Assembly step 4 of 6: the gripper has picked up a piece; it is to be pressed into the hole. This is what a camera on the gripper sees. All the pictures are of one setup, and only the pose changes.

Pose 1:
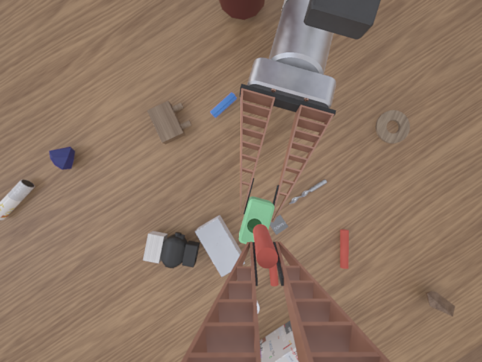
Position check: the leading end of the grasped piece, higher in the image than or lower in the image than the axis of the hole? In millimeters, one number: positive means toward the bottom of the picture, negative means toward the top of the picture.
-3.2

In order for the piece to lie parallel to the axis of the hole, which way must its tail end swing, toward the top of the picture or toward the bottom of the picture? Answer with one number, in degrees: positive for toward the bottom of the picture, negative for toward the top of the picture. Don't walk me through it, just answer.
0

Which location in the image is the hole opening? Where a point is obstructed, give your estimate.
(254, 225)

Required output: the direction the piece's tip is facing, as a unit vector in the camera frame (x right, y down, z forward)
[0.01, -0.06, 1.00]

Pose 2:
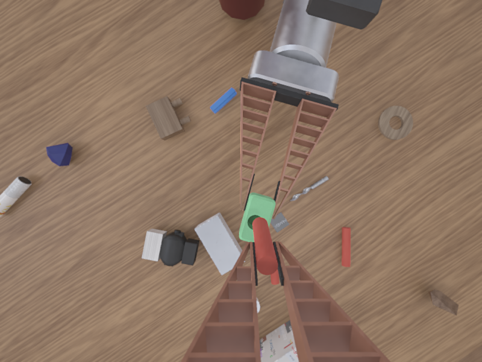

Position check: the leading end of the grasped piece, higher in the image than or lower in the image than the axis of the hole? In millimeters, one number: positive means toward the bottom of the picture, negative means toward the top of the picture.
-4.8

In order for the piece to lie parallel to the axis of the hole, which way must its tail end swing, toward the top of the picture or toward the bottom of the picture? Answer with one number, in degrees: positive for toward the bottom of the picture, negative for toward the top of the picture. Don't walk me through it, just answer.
-11

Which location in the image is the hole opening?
(255, 222)

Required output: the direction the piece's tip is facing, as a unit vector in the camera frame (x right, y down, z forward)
[0.00, -0.24, 0.97]

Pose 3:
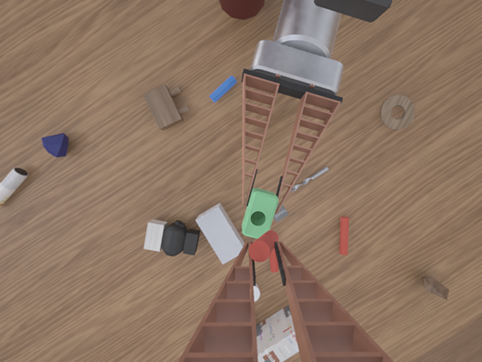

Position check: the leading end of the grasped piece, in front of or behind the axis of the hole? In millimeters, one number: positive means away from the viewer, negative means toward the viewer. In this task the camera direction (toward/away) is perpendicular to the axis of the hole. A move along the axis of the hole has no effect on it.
8.3

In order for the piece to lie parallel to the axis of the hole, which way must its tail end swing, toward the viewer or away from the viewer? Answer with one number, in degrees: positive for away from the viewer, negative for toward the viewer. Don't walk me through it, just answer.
16

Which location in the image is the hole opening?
(258, 218)

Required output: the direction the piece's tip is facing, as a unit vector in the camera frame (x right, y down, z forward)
[0.23, 0.09, 0.97]

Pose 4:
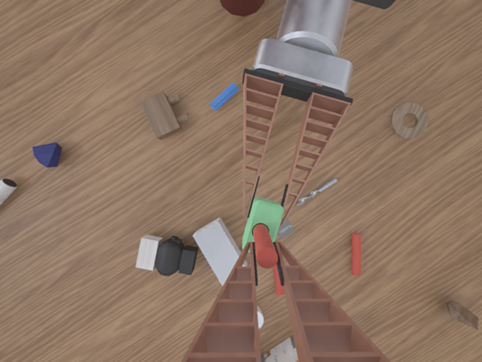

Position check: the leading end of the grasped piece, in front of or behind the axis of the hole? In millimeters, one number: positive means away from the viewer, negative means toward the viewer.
0.0

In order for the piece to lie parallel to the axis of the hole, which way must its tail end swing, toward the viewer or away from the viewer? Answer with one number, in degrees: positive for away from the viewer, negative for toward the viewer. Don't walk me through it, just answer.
0

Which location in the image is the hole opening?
(260, 231)

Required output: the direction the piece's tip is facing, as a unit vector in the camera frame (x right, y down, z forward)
[0.01, -0.06, 1.00]
